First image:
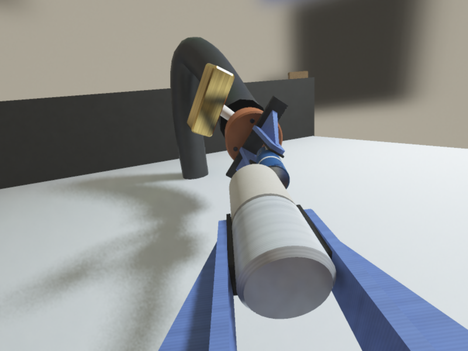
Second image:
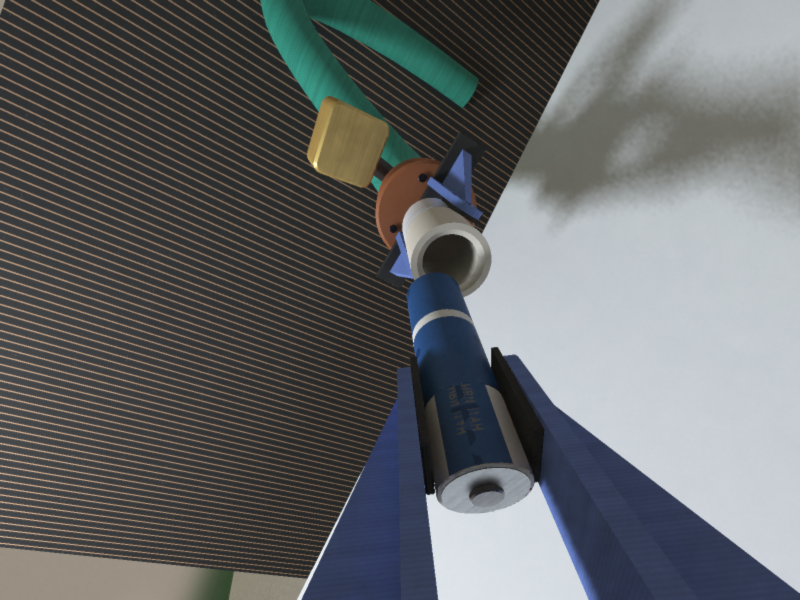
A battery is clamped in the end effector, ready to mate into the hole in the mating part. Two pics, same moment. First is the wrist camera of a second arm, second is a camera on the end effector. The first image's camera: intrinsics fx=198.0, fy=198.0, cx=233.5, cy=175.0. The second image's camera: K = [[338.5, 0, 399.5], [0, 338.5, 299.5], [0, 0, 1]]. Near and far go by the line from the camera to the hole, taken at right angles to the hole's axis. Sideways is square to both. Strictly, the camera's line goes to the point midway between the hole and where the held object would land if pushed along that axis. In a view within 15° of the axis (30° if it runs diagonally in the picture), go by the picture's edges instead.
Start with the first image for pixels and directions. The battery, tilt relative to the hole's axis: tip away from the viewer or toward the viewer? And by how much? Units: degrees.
8.9° toward
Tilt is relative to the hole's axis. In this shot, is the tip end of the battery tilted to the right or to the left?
It's tilted to the left.
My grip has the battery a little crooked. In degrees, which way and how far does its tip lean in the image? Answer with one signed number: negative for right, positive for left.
5.7°
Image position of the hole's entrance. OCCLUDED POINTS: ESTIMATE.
[254, 187]
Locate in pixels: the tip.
[273, 180]
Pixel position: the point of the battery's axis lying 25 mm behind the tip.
[270, 168]
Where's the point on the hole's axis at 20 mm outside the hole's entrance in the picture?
[249, 173]
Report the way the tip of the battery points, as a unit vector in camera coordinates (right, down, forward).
[-0.10, 0.31, -0.95]
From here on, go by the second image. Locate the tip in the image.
[433, 295]
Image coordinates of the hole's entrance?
[451, 263]
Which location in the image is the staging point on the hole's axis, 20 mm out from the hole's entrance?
[463, 285]
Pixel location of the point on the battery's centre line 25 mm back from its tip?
[446, 344]
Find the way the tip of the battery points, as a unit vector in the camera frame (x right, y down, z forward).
[-0.07, -0.57, 0.82]
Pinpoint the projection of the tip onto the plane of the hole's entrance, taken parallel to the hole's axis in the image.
[431, 290]
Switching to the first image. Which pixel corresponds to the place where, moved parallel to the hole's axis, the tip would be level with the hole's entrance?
[275, 184]
